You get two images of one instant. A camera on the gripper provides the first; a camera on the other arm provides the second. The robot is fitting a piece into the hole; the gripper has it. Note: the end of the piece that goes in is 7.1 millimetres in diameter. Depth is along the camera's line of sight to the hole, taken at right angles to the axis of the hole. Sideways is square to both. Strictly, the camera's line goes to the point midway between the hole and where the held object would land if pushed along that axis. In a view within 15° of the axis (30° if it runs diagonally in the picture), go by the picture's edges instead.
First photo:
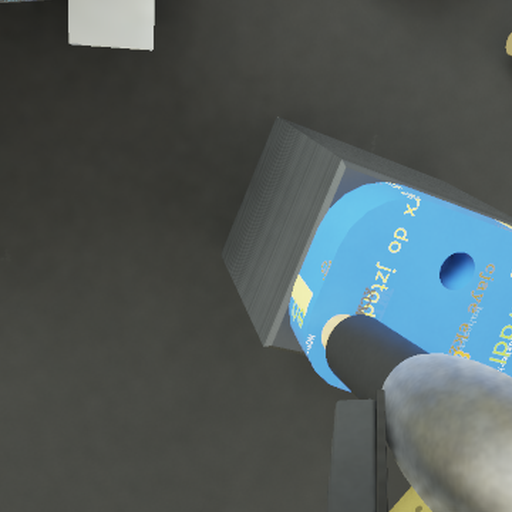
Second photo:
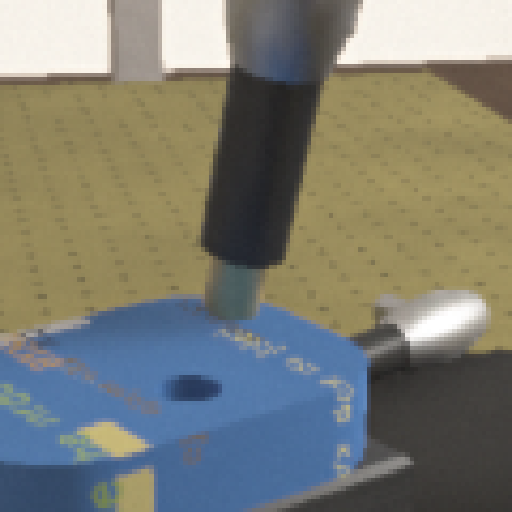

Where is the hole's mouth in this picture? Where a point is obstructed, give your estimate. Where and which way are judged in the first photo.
(457, 271)

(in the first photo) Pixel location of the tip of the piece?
(340, 334)

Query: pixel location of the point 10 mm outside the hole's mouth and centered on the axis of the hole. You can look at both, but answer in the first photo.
(487, 293)

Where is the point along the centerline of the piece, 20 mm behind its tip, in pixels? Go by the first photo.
(387, 372)

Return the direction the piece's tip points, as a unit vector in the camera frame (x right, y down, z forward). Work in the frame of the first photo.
[-0.38, -0.03, 0.92]

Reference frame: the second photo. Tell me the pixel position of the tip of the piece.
(230, 307)

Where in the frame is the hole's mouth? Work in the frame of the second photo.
(189, 388)

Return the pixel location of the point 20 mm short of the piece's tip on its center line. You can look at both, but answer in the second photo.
(261, 153)

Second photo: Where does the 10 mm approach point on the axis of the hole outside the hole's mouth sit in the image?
(187, 301)

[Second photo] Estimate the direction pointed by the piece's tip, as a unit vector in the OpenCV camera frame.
[-0.19, 0.82, 0.55]

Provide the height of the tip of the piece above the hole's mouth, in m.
0.0009

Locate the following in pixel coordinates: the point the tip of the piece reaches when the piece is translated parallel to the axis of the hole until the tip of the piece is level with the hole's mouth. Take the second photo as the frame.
(230, 314)

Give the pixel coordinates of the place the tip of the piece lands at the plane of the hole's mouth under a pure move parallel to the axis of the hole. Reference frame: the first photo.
(339, 332)

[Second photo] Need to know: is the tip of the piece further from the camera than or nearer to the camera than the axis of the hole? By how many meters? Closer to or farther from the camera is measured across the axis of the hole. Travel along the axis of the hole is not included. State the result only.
0.0234 m further

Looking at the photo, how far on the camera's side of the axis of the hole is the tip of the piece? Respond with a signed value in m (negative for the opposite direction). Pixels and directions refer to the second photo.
-0.0234

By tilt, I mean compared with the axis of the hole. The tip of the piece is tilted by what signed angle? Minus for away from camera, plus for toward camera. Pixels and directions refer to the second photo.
-6°

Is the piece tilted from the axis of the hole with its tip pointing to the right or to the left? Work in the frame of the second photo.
left

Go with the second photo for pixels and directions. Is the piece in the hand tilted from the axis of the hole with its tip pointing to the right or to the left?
left
